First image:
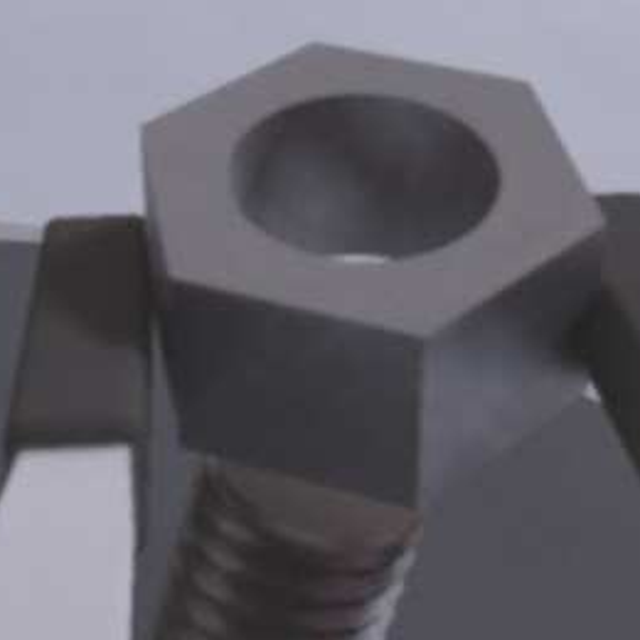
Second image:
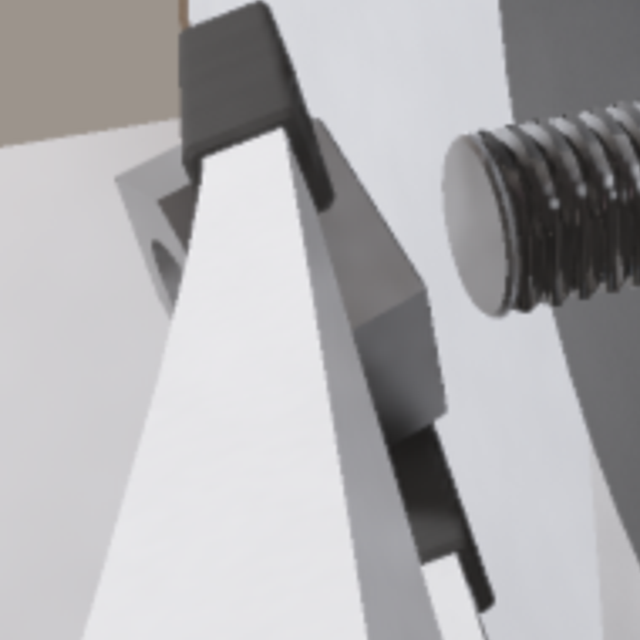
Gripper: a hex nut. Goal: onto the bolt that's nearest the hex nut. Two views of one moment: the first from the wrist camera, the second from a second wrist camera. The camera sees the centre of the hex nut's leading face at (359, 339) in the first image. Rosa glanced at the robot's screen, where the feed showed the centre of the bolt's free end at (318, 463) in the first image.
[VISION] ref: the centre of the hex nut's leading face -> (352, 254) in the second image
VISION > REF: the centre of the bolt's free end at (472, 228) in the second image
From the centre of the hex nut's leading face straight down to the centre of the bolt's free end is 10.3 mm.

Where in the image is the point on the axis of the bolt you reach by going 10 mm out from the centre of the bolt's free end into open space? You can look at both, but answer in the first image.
(357, 340)
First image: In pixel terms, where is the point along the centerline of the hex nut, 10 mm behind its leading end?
(362, 218)
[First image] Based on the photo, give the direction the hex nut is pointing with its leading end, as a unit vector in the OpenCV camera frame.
[0.02, 0.86, 0.51]
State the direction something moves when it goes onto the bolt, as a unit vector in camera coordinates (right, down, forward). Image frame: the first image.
[-0.24, 0.90, 0.37]
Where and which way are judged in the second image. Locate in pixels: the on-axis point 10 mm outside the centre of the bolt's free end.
(355, 252)
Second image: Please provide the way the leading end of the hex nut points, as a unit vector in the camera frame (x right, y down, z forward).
[0.87, -0.42, 0.25]
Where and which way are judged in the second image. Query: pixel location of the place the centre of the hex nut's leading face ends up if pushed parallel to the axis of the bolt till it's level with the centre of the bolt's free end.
(473, 229)
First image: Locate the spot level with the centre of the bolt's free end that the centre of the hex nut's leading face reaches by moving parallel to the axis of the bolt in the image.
(319, 466)
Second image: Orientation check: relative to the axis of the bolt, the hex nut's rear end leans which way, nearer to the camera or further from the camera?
nearer
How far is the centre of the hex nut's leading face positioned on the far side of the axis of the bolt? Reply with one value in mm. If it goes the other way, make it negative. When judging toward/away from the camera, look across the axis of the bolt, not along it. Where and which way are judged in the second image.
0
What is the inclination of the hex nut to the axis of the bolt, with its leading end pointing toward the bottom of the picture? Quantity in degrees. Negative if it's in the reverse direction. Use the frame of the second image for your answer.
-16.9
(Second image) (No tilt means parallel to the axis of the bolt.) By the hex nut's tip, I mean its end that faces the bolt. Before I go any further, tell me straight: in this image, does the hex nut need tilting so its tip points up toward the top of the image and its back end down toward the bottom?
No
